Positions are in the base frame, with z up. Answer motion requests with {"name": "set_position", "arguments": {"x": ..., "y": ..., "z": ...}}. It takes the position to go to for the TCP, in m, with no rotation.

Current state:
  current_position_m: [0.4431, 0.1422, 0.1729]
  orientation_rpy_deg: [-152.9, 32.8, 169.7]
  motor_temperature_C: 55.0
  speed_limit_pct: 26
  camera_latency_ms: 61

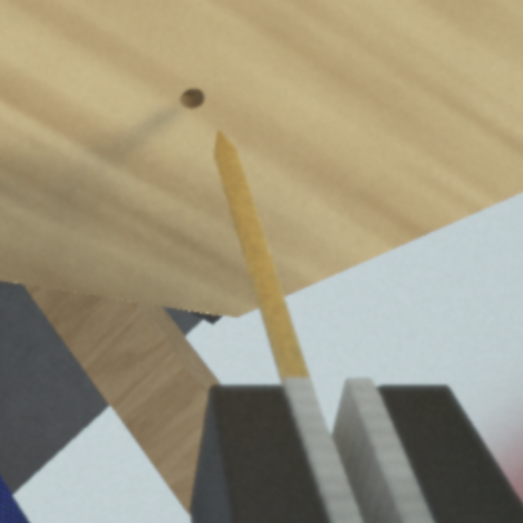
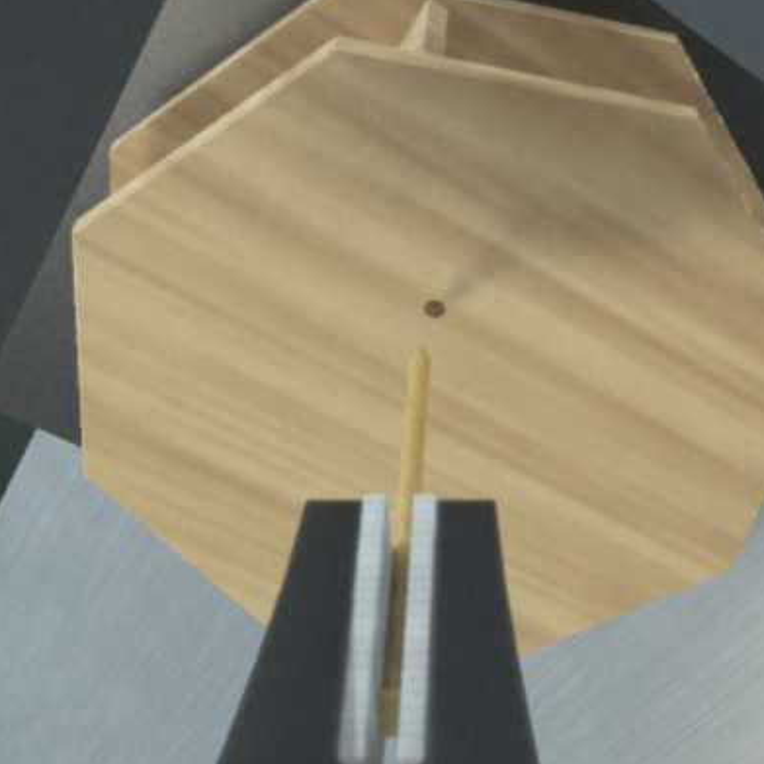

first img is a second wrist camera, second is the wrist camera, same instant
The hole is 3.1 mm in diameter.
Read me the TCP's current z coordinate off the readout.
0.1729
